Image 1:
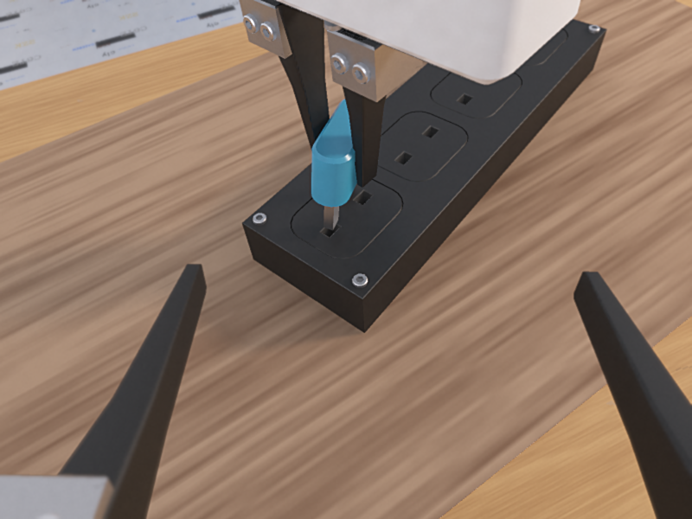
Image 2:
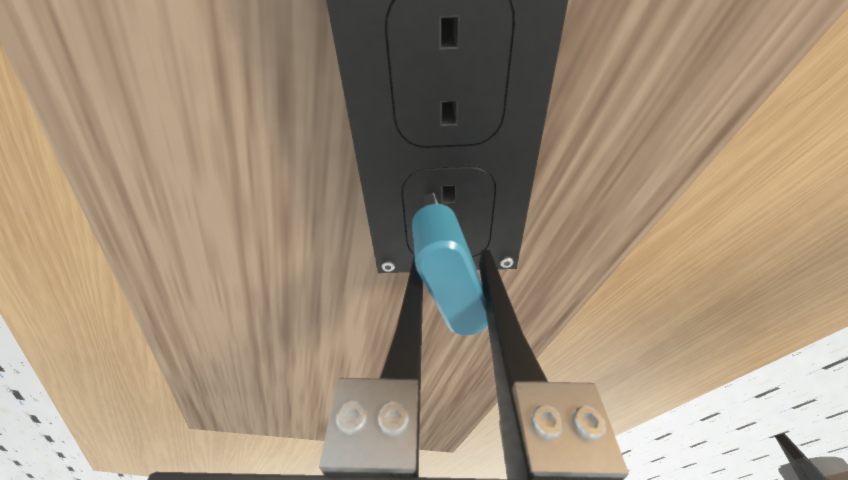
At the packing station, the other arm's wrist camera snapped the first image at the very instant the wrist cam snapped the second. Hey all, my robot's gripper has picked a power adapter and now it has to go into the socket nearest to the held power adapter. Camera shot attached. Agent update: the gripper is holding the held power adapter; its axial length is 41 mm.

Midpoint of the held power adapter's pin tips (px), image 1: [340, 206]
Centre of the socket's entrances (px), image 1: [347, 212]
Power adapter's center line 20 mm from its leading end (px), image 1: [342, 170]
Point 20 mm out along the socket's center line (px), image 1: [344, 178]
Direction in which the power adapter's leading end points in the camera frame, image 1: [-0.06, 0.62, 0.78]
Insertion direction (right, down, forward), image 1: [0.06, 0.61, 0.79]
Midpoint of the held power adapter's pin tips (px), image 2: [441, 223]
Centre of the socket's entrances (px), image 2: [448, 218]
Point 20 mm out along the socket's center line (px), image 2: [451, 251]
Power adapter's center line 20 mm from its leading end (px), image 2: [447, 253]
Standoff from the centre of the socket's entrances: 2.6 mm
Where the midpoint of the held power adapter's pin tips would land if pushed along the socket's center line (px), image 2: [440, 219]
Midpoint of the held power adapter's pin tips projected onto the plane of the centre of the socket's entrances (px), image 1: [340, 210]
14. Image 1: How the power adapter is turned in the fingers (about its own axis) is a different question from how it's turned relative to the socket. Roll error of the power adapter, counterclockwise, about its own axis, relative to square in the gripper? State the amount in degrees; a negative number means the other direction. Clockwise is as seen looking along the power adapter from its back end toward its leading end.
22
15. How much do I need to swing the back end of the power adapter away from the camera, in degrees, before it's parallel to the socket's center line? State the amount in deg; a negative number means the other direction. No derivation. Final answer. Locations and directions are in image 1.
-1
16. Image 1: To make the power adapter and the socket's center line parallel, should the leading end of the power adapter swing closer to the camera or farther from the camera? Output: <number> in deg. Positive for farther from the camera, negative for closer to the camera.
1
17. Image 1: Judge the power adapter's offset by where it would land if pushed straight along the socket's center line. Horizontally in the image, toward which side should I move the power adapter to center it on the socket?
The right.
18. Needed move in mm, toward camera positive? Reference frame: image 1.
1.6 mm
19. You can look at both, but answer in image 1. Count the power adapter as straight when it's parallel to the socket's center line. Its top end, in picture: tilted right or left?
right
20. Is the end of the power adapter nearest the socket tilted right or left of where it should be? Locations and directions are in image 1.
left
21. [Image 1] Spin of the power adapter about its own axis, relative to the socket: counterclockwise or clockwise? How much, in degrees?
19 degrees counterclockwise
